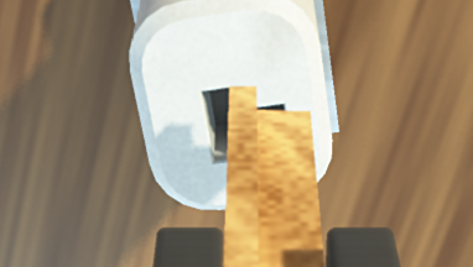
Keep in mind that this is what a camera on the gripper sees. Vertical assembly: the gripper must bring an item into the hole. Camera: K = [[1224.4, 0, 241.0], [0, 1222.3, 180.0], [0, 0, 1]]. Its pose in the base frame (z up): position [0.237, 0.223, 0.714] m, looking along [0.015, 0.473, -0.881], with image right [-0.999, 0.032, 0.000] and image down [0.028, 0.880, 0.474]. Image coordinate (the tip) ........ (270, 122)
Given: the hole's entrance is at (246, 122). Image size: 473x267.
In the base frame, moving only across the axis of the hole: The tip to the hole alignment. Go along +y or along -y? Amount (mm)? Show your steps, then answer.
Move right ≈ -2.9 mm, along [-1.00, 0.00, 0.00]
Move to the far side ≈ 3.7 mm, along [0.00, 1.00, 0.00]
y: -2.9 × 0.0 + 3.7 × 1.0 = 3.7 mm
So: +y, 3.7 mm
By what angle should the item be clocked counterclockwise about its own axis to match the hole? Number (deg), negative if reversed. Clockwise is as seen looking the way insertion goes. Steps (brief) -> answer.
Across its tip, its midline runs from (229, 122) to (310, 122)
Matched to the hole, that would run from (230, 127) to (310, 117)
So it's rolled about 9° clockwise
So: 9
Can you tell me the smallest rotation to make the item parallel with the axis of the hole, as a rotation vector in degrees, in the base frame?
[3, 0, 0]
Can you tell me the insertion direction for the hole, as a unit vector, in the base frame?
[0.00, 0.00, -1.00]
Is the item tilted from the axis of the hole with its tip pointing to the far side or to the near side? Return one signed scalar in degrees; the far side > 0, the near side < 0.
-3
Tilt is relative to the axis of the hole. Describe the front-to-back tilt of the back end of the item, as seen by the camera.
Leaning away from the camera
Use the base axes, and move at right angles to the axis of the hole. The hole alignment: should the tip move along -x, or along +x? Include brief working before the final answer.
Move right ≈ -2.9 mm, along [-1.00, 0.00, 0.00]
Move to the far side ≈ 3.7 mm, along [0.00, 1.00, 0.00]
x: -2.9 × -1.0 + 3.7 × 0.0 = 2.9 mm
So: +x
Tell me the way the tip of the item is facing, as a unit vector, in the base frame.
[-0.01, -0.05, -1.00]
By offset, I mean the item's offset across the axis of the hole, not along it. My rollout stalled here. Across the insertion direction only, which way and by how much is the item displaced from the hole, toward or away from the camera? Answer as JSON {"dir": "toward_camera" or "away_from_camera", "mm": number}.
{"dir": "toward_camera", "mm": 3.7}
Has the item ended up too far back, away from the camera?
No
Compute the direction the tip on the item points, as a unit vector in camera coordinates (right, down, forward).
[0.01, -0.52, 0.85]
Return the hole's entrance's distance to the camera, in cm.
15.5 cm
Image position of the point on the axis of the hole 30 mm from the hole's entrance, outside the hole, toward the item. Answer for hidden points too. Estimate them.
(247, 245)
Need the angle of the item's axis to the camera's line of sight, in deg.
29°
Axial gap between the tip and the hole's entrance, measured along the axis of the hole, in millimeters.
7.8 mm
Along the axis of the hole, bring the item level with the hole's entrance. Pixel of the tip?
(268, 95)
